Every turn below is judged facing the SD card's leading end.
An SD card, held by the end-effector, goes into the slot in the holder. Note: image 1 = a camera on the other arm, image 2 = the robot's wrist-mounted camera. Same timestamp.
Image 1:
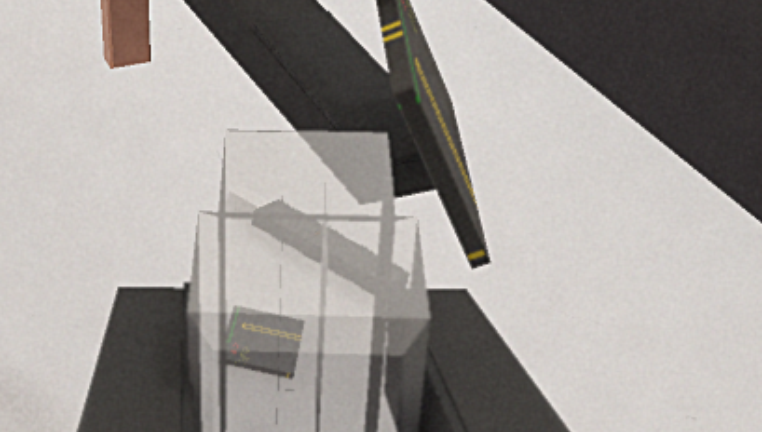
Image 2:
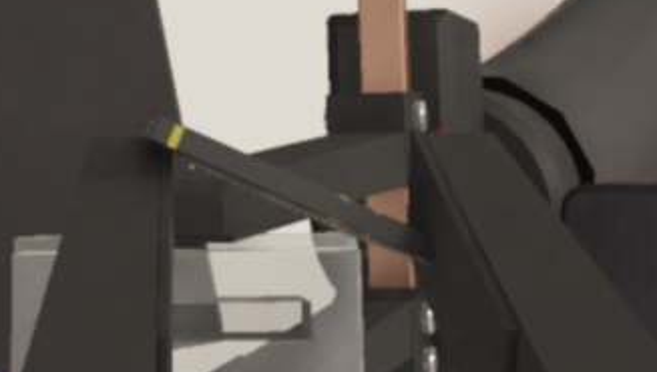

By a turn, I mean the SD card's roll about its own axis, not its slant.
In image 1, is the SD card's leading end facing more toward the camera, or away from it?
toward
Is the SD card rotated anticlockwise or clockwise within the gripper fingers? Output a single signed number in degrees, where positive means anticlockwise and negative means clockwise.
24
